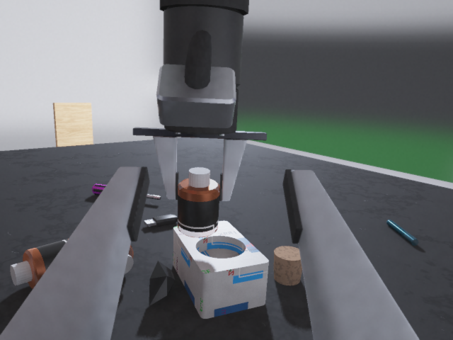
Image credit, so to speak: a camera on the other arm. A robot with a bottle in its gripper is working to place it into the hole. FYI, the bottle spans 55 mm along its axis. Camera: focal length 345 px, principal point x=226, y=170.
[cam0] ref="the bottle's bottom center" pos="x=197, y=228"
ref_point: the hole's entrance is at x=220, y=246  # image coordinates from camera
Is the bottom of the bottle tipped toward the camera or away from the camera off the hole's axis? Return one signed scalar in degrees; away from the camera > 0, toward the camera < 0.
5
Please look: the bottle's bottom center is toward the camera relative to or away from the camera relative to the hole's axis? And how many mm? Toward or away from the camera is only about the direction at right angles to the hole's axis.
Toward, 1 mm
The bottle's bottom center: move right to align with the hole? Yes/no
Yes
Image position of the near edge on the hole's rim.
x=221, y=258
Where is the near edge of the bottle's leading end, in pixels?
x=196, y=237
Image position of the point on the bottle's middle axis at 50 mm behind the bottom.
x=199, y=176
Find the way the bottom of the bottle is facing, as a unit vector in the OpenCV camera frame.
[-0.05, 0.94, 0.33]
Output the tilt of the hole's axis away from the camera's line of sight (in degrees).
64 degrees
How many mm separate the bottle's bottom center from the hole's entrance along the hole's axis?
17 mm
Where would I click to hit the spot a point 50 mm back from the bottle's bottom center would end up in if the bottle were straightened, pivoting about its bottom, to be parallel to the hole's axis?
x=199, y=175
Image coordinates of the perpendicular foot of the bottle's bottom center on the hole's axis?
x=221, y=229
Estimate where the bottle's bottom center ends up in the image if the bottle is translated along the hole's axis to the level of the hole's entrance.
x=197, y=246
